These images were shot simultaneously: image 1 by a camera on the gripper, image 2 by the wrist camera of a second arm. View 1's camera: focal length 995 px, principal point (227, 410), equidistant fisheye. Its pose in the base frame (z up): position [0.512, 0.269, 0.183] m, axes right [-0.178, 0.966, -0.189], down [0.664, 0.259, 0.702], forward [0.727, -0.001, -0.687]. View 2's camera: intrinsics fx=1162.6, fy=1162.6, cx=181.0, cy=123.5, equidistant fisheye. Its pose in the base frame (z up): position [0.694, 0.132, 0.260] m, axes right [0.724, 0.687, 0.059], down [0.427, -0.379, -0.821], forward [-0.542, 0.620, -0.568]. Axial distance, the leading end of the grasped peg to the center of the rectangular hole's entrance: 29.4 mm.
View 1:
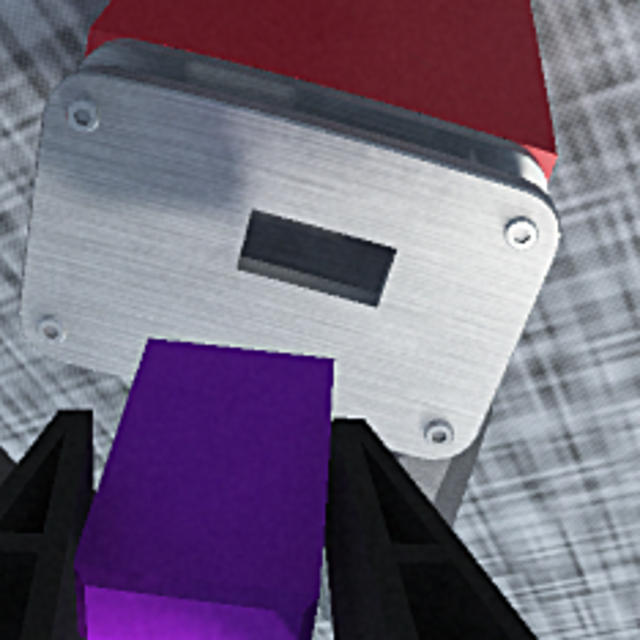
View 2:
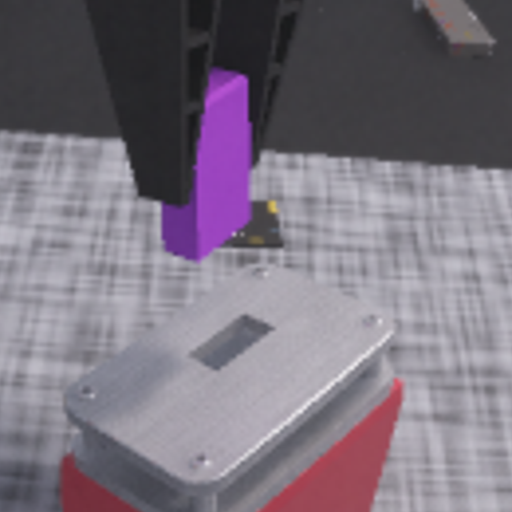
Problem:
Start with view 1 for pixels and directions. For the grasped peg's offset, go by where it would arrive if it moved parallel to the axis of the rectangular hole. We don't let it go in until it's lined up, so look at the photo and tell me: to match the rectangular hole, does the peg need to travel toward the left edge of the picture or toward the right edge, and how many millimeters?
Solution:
Toward the right edge, 5.5 mm
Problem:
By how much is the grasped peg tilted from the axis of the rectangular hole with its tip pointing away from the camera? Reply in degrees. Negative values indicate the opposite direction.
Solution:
-1.1
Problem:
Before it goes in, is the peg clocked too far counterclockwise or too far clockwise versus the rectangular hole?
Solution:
counterclockwise
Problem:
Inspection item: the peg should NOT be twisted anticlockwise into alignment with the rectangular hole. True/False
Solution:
True
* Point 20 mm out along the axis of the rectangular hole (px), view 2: (226, 265)
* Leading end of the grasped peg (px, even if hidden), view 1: (239, 376)
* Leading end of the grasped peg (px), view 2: (207, 239)
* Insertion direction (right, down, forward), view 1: [0.15, -0.57, 0.81]
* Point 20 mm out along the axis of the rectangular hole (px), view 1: (301, 339)
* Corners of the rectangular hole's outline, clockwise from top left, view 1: (251, 208), (397, 248), (377, 308), (235, 269)
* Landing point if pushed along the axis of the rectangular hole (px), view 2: (216, 355)
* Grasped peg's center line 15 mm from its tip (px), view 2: (205, 173)
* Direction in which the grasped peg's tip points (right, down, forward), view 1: [0.12, -0.59, 0.80]
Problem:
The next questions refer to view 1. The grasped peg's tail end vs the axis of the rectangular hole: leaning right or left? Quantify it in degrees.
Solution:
2.2° right
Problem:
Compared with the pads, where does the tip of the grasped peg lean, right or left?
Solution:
Right
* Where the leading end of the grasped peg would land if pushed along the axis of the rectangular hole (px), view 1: (272, 250)
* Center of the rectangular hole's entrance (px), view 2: (231, 341)
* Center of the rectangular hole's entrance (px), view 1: (315, 258)
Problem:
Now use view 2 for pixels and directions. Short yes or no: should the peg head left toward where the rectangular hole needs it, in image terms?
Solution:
No
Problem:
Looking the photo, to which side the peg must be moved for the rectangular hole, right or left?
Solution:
Right
